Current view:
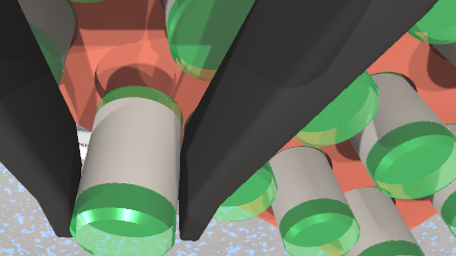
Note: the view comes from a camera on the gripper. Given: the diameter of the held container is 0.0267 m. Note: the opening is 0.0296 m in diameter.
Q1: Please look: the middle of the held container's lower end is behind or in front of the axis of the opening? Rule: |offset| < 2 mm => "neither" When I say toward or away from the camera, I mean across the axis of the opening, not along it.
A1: In front

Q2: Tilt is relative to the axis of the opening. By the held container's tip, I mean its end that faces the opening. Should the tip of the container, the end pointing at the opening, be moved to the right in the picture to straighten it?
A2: No

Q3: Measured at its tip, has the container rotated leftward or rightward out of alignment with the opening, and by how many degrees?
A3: Rightward, 6°

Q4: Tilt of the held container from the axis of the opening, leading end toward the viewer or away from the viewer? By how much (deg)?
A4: Toward, 12 deg

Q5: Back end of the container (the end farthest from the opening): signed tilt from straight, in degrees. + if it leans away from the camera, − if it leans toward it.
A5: 12°

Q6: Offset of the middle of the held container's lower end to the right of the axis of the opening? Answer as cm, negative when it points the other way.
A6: 0.18

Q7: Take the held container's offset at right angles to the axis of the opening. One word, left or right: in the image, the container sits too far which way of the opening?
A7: right

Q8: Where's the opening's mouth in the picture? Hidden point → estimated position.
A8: [135, 80]

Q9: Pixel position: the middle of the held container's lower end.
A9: [140, 113]

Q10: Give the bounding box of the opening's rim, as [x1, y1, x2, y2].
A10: [94, 43, 176, 114]

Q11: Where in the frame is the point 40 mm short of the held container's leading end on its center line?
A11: [123, 226]

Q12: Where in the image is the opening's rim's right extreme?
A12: [176, 81]

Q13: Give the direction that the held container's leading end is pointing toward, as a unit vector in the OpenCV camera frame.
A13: [0.12, -0.77, 0.63]

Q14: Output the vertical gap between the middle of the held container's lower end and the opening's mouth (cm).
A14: 2.61 cm

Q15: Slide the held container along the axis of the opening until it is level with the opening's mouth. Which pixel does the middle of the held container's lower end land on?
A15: [140, 71]

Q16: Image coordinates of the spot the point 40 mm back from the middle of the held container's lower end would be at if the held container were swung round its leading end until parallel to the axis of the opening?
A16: [140, 206]
